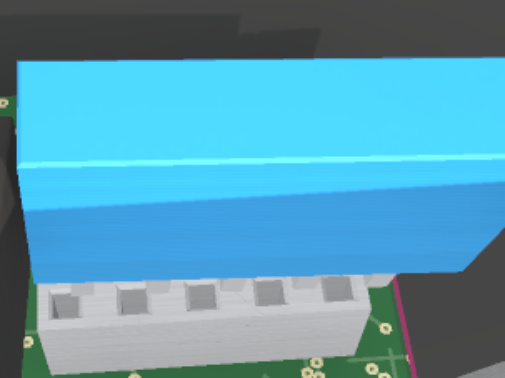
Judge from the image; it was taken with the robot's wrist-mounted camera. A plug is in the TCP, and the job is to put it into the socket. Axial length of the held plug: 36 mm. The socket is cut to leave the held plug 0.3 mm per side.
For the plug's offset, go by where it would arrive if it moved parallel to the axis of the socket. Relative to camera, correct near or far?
Far
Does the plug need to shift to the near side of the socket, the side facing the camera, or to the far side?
far
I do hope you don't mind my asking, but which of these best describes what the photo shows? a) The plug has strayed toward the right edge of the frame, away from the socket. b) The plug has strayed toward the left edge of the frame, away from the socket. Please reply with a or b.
a
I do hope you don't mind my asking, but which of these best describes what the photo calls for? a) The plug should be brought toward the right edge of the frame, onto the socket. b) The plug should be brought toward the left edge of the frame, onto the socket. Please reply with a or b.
b
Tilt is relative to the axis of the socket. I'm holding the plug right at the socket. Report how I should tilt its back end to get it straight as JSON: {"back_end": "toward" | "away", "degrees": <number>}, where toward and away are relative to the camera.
{"back_end": "away", "degrees": 7}
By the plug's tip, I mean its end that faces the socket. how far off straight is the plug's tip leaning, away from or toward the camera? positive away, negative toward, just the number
+7°
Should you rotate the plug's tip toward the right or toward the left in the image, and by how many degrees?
Toward the right, 6°
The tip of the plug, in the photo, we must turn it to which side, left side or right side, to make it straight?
right
